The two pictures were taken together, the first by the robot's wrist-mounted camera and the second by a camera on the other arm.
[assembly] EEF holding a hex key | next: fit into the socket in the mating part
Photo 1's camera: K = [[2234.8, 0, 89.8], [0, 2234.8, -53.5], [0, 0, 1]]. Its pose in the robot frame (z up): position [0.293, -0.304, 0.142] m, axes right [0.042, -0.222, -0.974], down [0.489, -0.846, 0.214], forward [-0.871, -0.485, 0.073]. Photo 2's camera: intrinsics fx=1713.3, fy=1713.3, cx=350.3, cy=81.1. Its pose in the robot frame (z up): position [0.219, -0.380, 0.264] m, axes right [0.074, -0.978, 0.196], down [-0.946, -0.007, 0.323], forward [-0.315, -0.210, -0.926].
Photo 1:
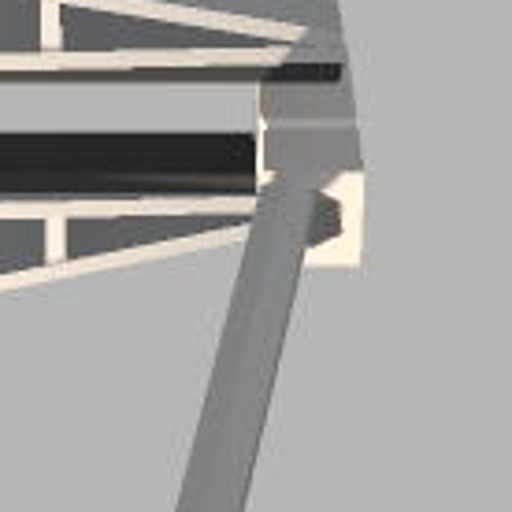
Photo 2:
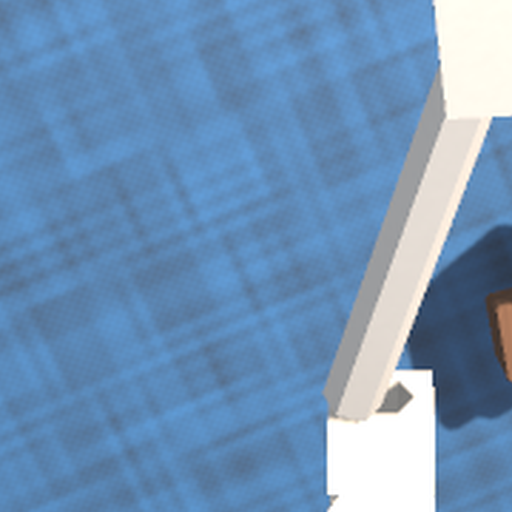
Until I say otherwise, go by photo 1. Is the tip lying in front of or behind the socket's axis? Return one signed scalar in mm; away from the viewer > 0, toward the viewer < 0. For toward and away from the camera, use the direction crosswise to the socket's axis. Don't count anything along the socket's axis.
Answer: -2.7
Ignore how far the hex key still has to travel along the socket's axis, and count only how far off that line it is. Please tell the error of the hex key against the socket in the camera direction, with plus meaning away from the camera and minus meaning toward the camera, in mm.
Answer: -2.7 mm
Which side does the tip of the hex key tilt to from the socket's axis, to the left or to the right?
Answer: right
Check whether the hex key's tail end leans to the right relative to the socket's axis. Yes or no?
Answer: no
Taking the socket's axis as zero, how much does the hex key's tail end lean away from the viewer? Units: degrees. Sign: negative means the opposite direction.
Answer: +14
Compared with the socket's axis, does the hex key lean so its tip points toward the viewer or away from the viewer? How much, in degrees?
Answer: 14° toward
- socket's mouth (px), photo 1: [312, 218]
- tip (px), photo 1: [288, 196]
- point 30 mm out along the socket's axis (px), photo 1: [334, 454]
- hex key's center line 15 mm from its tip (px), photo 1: [252, 342]
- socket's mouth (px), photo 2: [381, 396]
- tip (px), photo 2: [350, 401]
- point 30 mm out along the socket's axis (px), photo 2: [381, 60]
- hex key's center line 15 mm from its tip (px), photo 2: [400, 268]
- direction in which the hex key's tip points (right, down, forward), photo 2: [-0.25, 0.79, 0.56]
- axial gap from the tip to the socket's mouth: 0.8 mm
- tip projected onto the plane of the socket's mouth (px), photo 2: [351, 410]
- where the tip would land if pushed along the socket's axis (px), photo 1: [288, 191]
